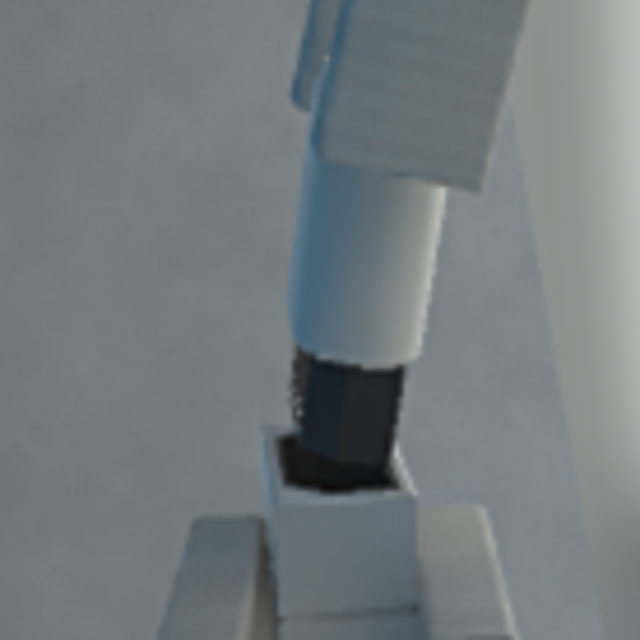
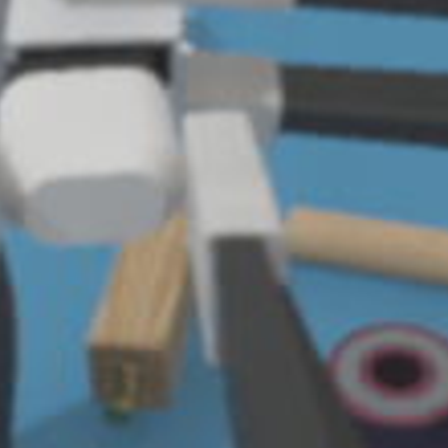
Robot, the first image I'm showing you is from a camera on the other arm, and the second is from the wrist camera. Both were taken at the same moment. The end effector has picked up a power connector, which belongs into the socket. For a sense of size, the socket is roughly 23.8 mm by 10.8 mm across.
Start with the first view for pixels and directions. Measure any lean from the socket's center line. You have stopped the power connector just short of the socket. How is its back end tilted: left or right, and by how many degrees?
Right, 10°
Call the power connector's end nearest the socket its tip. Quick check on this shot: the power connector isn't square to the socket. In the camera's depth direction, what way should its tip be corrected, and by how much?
Toward the camera, 4°
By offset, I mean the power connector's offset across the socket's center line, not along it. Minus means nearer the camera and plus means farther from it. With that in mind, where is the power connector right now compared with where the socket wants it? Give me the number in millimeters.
+2.6 mm
